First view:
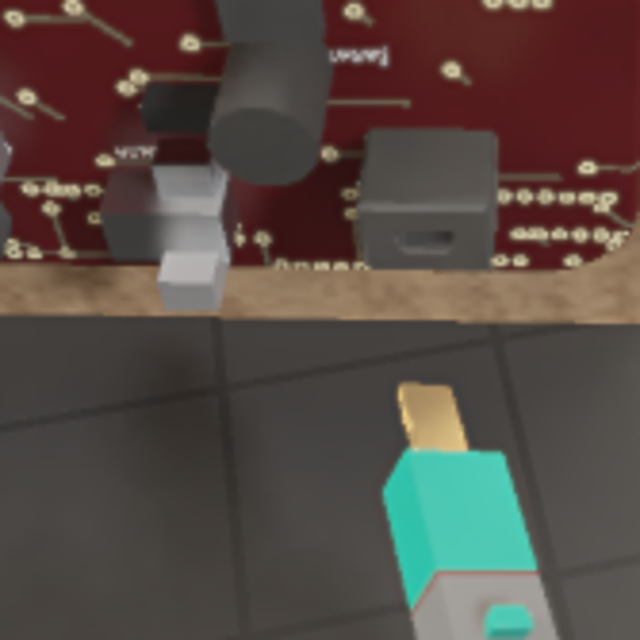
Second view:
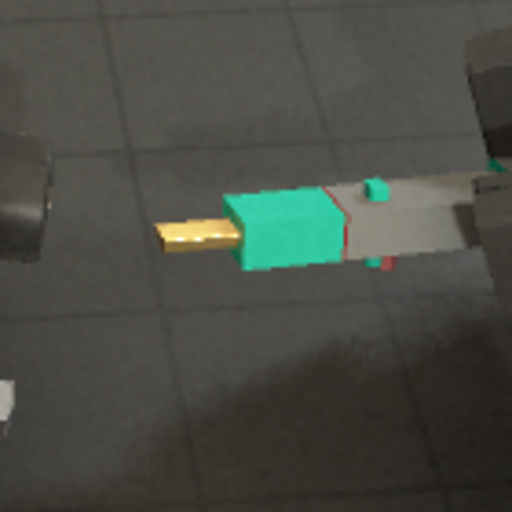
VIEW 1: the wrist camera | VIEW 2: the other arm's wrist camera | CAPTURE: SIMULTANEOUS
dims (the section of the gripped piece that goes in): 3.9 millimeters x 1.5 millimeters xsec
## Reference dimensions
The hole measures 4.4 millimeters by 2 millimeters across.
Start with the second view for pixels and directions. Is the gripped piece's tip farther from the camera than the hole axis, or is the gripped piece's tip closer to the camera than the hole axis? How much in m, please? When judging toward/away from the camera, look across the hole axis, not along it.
farther, 0.003 m
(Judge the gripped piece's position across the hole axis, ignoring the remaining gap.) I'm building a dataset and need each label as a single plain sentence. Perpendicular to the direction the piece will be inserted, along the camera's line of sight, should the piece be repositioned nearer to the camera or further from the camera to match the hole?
It should be repositioned nearer to the camera.
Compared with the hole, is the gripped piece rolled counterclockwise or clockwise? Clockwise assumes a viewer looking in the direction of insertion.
clockwise
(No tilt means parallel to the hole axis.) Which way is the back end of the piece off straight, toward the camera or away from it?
Away from the camera, by 11.2°.
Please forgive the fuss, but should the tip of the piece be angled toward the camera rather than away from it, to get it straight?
No
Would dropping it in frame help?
No
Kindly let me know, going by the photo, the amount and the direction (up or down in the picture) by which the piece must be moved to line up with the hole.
Up, 2 mm
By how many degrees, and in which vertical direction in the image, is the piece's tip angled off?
12.7° down
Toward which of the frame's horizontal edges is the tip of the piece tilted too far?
Toward the bottom edge
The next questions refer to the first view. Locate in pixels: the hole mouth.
[424, 241]
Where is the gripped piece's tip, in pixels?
[421, 391]
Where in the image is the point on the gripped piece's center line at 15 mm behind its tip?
[470, 576]
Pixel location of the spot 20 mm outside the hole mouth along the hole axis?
[397, 478]
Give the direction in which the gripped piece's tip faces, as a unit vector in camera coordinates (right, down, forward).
[-0.27, -0.70, 0.66]
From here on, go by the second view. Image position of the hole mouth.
[47, 201]
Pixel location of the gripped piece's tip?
[160, 240]
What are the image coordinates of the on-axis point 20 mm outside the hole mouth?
[270, 230]
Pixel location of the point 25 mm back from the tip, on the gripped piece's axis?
[424, 214]
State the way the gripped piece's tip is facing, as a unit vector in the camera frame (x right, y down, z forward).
[-0.99, 0.10, -0.07]
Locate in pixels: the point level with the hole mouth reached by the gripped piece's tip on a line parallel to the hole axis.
[45, 225]
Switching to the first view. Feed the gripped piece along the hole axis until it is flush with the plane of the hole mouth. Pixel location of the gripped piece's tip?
[434, 274]
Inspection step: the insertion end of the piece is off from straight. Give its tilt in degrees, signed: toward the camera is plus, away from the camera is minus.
-3.0°
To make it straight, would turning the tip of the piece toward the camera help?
Yes
